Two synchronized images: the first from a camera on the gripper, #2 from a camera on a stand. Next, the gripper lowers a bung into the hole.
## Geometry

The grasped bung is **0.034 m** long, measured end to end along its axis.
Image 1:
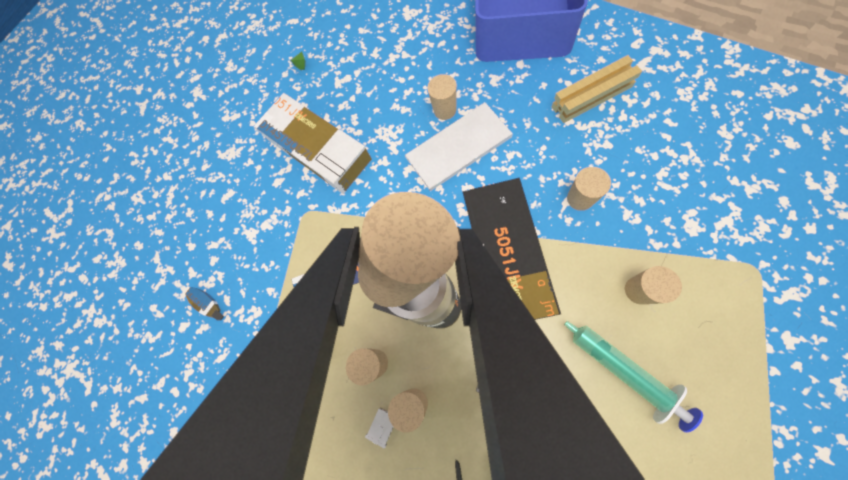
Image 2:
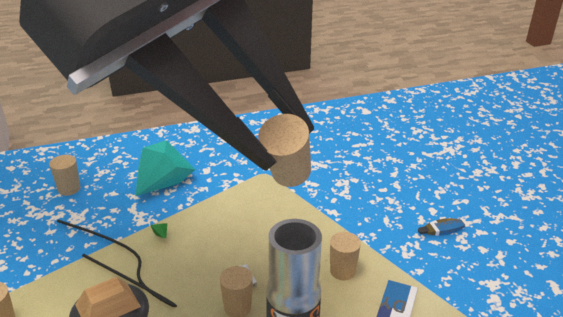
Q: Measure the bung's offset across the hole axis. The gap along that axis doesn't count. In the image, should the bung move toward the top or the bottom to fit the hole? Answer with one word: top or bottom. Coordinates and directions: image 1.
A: top

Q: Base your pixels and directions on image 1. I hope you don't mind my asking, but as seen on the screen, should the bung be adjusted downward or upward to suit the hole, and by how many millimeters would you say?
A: Upward, 3.6 mm

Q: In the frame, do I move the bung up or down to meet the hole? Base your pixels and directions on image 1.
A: up

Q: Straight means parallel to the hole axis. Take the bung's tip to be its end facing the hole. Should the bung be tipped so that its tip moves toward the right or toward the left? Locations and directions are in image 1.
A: Its tip should move toward the right.

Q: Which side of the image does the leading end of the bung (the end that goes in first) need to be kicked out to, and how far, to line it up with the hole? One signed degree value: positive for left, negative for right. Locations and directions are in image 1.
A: -22°

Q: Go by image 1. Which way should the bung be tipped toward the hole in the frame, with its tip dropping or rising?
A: rising

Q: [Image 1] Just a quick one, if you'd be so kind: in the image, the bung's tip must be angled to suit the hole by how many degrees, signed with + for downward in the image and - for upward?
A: -8°

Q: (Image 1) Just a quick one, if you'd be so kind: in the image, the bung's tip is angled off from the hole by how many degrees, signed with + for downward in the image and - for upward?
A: +8°
